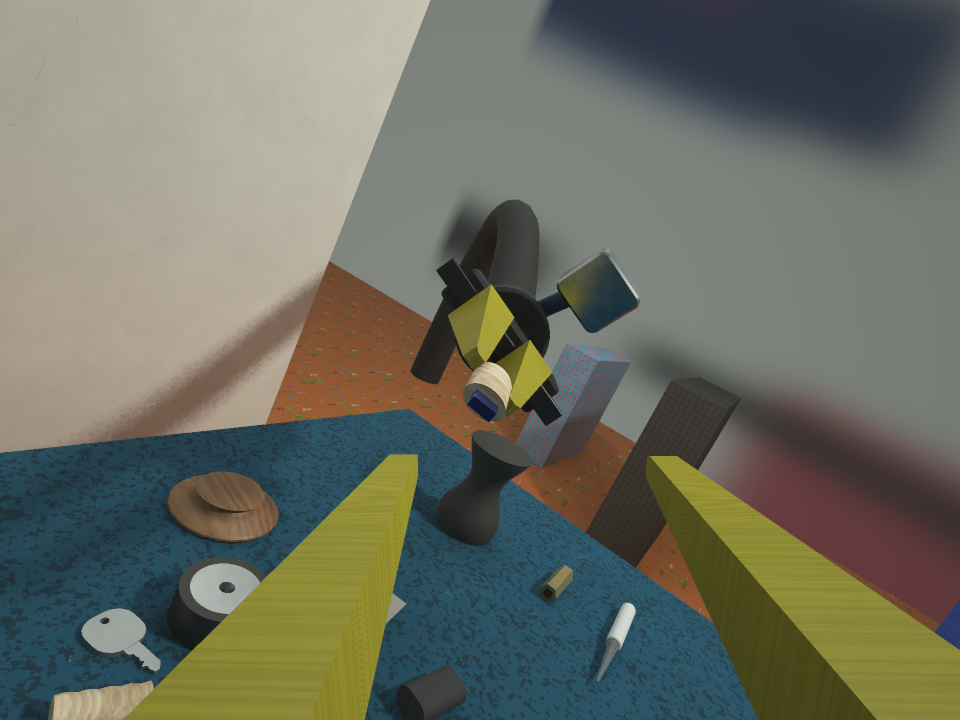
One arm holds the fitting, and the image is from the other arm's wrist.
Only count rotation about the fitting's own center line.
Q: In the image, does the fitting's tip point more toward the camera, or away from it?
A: toward
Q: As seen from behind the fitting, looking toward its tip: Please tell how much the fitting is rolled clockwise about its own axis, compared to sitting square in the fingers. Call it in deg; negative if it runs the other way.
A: +15
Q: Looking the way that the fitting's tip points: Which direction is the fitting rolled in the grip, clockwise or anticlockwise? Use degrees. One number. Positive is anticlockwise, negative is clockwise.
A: -15
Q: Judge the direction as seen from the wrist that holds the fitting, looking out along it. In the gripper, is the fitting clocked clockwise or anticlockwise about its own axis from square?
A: clockwise
